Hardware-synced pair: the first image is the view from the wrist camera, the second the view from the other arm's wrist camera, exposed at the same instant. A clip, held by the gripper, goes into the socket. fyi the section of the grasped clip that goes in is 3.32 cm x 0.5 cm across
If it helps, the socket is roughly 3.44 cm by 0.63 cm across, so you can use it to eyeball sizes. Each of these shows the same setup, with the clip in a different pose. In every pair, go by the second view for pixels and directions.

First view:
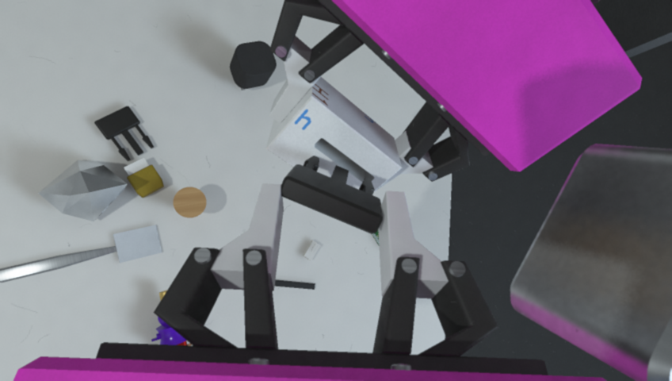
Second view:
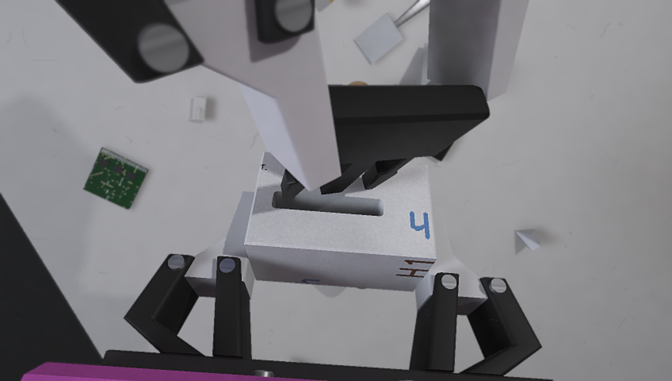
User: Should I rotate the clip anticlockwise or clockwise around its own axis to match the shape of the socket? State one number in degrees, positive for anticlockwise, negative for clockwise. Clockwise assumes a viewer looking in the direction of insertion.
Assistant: -19

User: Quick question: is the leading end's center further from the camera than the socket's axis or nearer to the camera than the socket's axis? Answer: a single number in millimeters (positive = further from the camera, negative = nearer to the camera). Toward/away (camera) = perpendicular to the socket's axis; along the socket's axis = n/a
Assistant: 3.6

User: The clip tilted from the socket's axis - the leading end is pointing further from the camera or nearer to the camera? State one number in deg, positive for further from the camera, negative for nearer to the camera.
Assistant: 12

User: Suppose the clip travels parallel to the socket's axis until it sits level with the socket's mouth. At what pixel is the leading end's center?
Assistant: (328, 193)

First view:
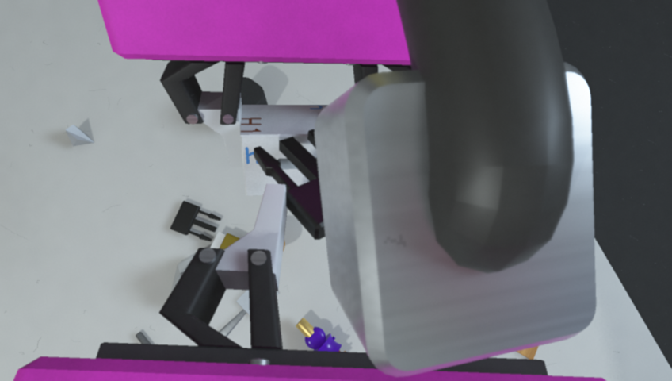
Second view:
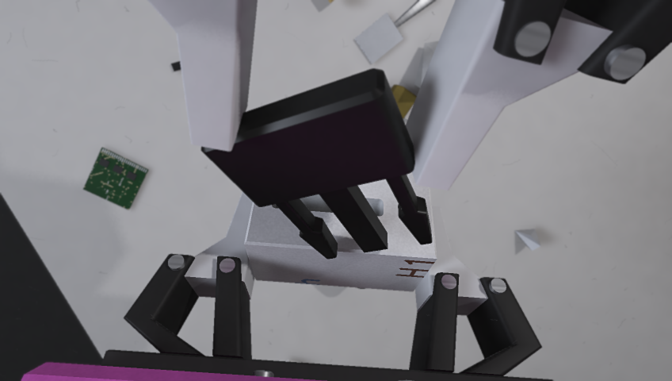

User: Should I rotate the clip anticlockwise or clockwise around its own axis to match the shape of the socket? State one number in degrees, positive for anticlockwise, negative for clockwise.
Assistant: 0

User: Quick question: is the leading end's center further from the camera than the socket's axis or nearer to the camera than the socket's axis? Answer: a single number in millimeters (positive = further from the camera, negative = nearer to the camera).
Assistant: -13.8

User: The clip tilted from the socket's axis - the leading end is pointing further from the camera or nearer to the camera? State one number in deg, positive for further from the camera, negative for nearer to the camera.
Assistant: 0

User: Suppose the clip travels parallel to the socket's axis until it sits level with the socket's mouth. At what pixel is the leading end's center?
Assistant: (372, 254)

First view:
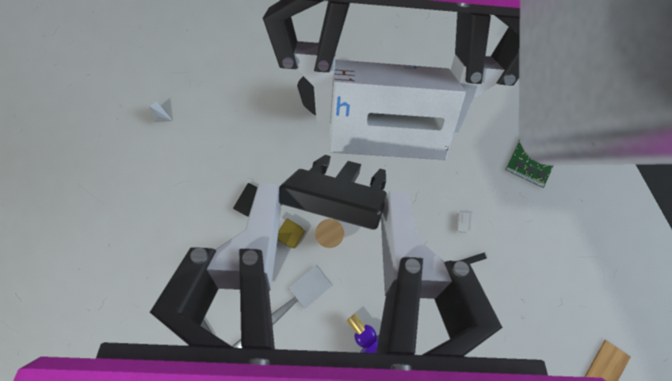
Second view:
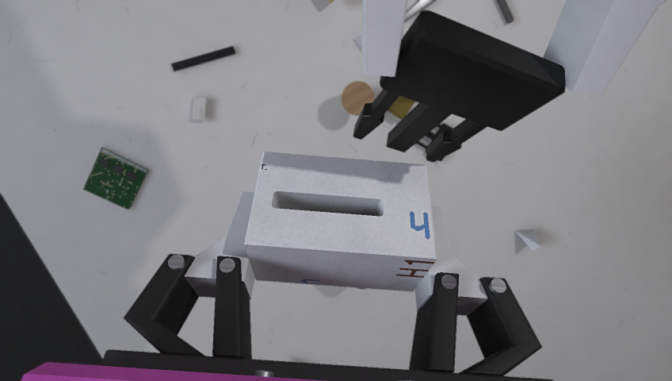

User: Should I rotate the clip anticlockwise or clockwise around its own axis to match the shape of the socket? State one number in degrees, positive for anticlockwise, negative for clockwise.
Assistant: 5

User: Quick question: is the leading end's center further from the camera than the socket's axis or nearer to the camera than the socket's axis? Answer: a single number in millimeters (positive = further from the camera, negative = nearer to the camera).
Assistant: 25.4

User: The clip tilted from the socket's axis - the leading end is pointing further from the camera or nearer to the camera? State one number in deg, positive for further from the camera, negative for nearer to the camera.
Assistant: 13

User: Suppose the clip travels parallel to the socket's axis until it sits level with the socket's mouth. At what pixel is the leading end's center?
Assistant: (392, 152)
